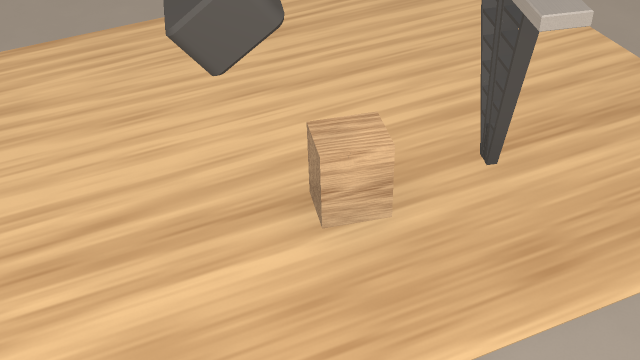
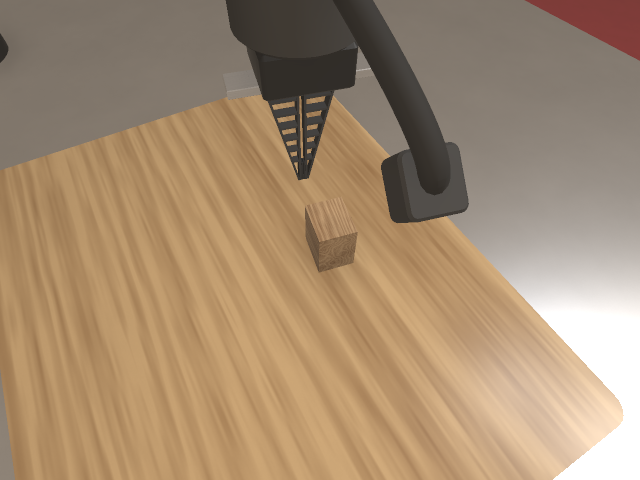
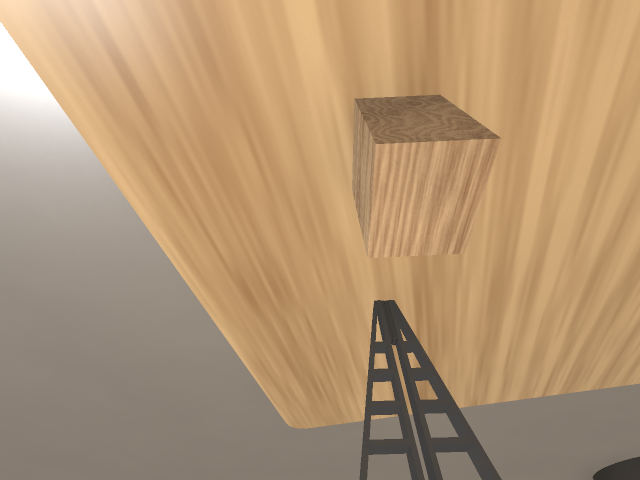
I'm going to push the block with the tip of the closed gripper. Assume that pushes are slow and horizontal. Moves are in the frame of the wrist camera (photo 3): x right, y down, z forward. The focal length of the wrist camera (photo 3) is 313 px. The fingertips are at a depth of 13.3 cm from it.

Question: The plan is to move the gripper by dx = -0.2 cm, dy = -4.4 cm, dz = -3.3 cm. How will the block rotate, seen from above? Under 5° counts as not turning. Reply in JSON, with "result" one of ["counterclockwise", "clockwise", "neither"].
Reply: {"result": "neither"}
